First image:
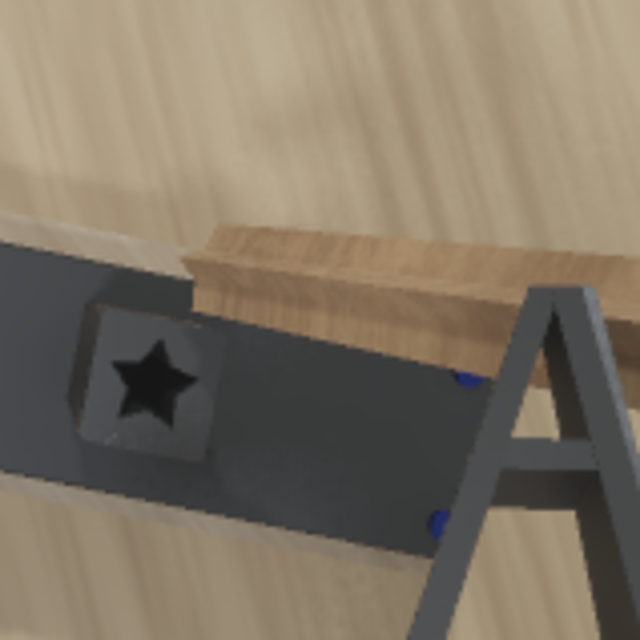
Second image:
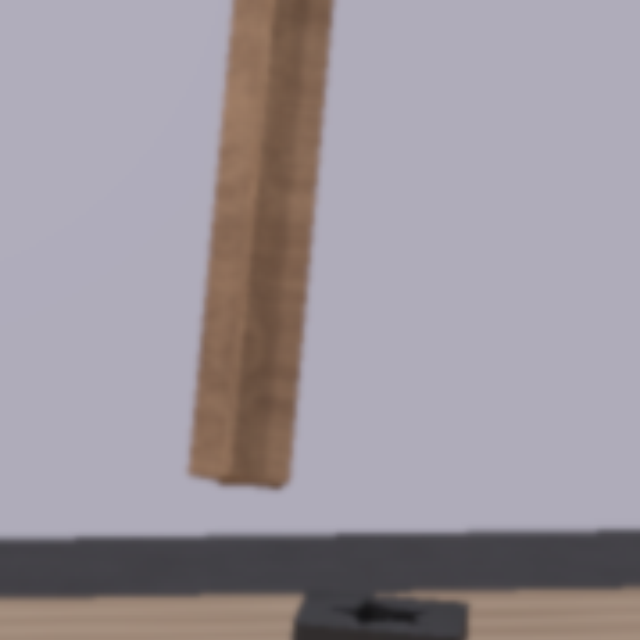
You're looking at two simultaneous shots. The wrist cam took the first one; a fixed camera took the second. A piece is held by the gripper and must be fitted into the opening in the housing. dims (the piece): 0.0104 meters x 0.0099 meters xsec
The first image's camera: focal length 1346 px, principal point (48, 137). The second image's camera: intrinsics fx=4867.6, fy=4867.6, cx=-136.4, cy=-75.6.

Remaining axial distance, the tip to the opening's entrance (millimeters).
11.2 mm
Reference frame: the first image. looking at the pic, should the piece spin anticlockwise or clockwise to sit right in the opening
clockwise
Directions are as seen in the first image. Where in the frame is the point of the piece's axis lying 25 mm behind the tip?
(332, 289)
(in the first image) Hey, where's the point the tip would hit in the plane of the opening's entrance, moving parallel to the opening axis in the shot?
(204, 271)
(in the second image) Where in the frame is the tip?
(242, 481)
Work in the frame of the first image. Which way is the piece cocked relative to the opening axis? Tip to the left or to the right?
Left
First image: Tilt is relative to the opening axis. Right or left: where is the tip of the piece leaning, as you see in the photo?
left
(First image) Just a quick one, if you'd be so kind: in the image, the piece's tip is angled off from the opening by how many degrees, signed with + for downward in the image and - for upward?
-4.1°
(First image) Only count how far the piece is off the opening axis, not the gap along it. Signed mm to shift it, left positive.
6.5 mm
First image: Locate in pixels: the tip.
(217, 271)
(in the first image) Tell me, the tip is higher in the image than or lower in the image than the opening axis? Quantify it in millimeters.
13.8 mm higher
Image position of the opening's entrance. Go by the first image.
(152, 385)
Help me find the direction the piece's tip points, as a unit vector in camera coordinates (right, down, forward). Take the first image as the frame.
[-0.33, 0.02, 0.94]
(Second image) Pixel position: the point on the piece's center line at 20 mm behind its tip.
(260, 284)
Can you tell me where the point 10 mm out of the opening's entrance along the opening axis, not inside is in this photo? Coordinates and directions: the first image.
(161, 392)
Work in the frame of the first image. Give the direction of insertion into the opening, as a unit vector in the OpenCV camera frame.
[-0.02, 0.10, 0.99]
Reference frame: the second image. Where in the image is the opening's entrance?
(382, 612)
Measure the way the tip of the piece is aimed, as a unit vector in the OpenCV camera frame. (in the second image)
[-0.11, 0.97, -0.22]
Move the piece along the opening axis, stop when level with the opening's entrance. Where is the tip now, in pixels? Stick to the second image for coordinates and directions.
(236, 591)
